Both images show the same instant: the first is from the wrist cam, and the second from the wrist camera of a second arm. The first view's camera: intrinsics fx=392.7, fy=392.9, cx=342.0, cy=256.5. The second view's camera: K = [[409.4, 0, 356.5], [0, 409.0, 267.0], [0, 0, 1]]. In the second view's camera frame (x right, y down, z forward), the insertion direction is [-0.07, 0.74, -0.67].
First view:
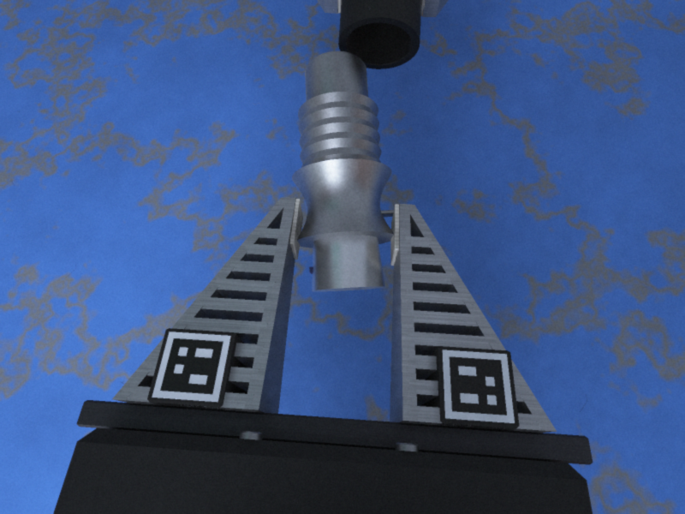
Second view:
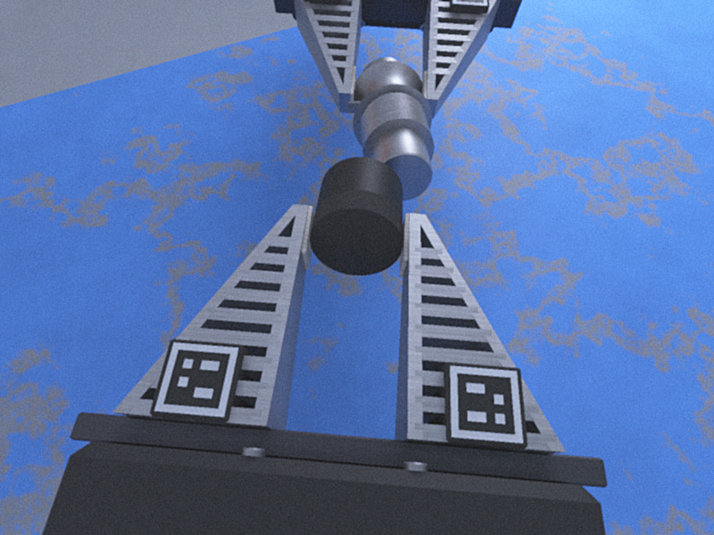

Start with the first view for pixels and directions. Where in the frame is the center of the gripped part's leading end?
(335, 69)
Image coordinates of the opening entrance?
(378, 45)
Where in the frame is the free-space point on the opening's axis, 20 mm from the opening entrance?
(375, 101)
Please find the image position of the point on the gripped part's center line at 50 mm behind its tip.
(344, 212)
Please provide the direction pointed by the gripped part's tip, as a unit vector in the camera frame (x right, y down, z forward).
[-0.06, -0.99, 0.12]
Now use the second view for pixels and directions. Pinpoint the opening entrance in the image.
(361, 192)
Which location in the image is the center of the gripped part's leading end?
(403, 179)
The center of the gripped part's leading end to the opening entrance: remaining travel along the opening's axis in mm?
9.5 mm
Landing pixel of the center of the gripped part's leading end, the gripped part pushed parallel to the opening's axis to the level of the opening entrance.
(403, 195)
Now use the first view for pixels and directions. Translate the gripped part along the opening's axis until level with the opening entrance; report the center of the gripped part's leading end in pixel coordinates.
(337, 44)
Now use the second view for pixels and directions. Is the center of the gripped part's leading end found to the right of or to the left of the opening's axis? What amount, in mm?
Right, 14.2 mm
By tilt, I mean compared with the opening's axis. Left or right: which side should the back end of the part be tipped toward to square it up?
Right
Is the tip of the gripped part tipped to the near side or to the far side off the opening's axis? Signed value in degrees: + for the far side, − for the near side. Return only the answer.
+1
